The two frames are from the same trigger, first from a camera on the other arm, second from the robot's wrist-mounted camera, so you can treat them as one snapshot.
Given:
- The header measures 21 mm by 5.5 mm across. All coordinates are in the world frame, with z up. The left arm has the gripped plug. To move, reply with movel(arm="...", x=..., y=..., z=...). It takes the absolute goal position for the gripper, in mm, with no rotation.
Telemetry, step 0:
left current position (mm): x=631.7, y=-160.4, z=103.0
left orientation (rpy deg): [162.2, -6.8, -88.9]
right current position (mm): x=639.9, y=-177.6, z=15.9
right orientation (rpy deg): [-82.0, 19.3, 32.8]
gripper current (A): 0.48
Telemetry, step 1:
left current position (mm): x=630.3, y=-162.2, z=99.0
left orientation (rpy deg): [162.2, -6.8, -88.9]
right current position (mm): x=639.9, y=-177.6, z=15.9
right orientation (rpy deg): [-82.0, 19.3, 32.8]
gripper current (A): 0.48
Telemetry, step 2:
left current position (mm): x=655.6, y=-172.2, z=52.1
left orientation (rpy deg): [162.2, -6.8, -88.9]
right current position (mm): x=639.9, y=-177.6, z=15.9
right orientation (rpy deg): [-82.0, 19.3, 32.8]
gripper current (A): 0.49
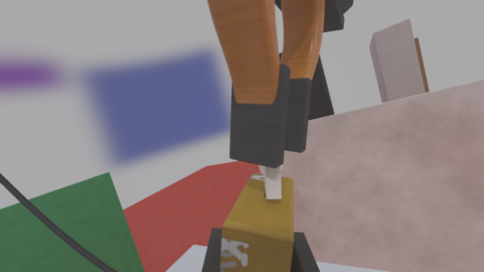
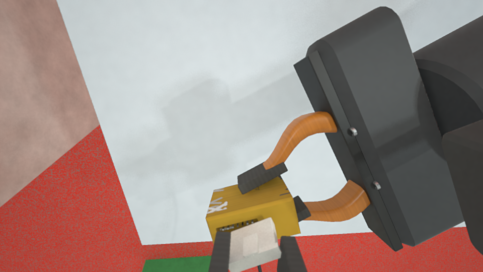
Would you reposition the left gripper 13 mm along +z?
movel(arm="left", x=655.6, y=-172.2, z=65.1)
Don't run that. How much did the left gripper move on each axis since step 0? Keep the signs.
x=23.9, y=-11.8, z=-50.9
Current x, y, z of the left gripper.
x=655.6, y=-172.2, z=52.1
